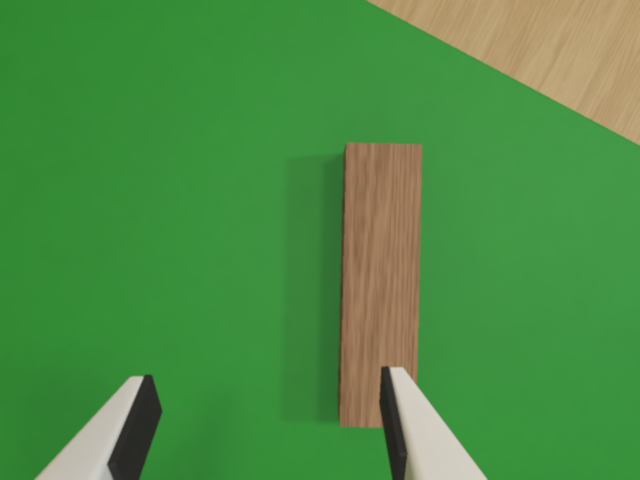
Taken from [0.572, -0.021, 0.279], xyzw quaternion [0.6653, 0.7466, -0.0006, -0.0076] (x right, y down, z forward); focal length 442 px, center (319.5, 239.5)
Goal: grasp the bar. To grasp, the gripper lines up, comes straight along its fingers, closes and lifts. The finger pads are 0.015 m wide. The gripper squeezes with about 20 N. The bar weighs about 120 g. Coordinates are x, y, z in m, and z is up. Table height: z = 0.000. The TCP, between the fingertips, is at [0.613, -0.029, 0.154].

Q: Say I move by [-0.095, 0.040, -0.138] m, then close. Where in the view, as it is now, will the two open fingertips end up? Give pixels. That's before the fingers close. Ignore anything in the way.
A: [327, 162] and [431, 159]

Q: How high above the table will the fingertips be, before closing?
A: 0.017 m

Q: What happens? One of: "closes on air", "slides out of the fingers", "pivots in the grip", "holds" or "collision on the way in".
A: holds
